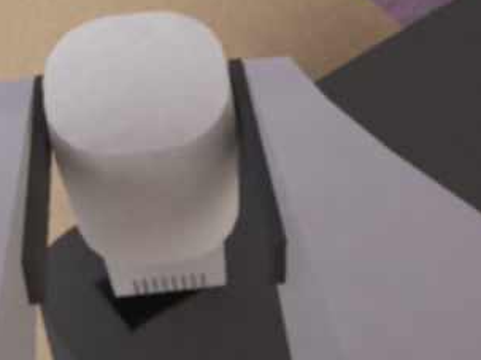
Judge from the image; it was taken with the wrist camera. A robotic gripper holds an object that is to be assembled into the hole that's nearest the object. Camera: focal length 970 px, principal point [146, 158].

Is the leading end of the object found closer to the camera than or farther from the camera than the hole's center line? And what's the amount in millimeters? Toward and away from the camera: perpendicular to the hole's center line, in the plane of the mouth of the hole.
1 mm farther

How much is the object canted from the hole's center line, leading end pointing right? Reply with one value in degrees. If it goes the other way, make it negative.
+4

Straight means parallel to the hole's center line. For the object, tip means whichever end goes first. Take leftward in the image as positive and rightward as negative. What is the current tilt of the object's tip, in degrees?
-4°

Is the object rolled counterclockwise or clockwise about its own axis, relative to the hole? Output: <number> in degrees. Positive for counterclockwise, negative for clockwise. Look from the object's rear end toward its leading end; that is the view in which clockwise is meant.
-31

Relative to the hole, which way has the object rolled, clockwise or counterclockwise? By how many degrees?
31° clockwise

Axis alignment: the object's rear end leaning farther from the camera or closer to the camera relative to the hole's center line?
Closer

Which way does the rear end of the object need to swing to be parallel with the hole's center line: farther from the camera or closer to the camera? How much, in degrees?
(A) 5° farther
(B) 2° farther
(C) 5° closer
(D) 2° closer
A

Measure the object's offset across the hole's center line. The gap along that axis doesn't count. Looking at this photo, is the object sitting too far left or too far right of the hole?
It's sitting too far right.

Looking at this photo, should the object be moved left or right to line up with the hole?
It should be moved left.

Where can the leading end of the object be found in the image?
[168, 262]

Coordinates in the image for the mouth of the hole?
[158, 279]

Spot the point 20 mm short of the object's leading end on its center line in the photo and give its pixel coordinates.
[151, 173]

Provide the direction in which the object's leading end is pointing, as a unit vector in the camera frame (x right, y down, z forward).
[0.09, 0.49, 0.87]

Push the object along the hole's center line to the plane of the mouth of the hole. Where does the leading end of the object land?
[168, 272]

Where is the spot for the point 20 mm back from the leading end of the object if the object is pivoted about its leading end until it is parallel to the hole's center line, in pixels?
[168, 156]

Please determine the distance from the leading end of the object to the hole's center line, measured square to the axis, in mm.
1
